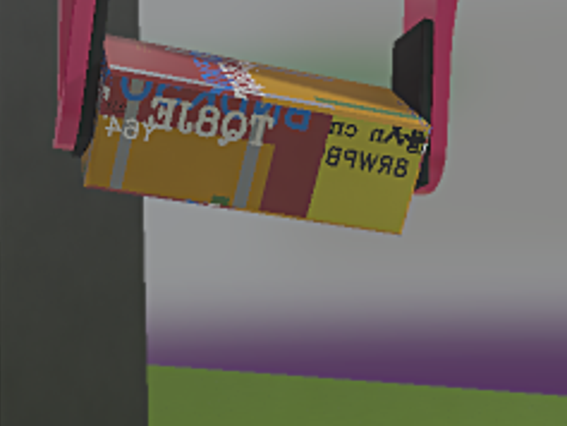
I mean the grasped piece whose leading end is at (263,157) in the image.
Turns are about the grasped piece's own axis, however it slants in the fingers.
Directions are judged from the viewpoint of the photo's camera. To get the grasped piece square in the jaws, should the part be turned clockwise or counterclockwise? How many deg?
2 deg counterclockwise
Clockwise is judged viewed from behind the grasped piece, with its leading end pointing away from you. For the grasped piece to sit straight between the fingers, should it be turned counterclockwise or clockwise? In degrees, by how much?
2 deg clockwise
